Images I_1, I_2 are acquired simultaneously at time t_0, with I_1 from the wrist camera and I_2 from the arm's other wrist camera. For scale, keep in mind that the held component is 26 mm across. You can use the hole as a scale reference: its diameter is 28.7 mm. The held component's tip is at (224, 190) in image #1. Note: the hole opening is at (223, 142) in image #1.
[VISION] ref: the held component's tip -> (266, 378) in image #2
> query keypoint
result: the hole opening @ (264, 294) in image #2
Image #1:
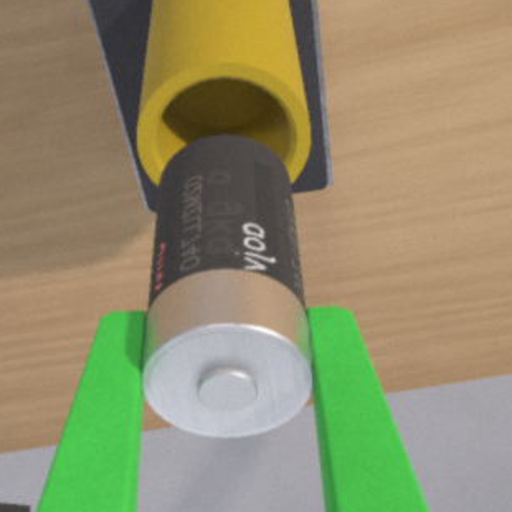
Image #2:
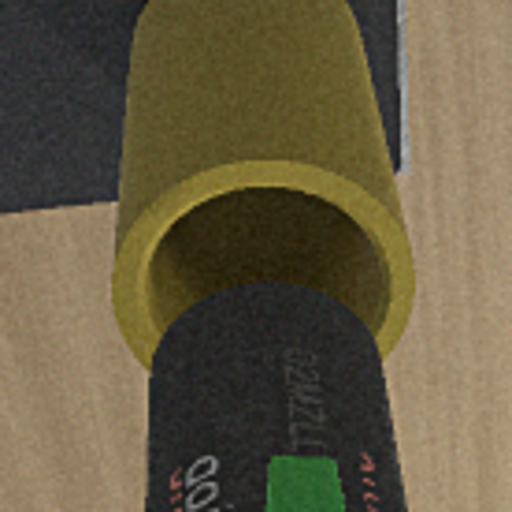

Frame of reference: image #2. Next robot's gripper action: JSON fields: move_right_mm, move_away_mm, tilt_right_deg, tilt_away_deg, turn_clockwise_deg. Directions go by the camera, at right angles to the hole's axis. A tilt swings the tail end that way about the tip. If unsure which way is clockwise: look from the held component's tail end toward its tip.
{"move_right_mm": 0.4, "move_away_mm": 0.1, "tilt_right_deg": 0, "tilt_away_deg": 0, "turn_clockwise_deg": 0}
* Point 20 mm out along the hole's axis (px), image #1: (225, 199)
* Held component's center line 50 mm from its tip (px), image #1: (227, 386)
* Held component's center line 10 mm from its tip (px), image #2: (270, 435)
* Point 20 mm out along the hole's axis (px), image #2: (271, 397)
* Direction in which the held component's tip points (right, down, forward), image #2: [-0.04, -0.69, 0.72]
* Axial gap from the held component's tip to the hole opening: 17 mm
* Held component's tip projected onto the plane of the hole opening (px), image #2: (260, 293)
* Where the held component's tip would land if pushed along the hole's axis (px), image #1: (223, 144)
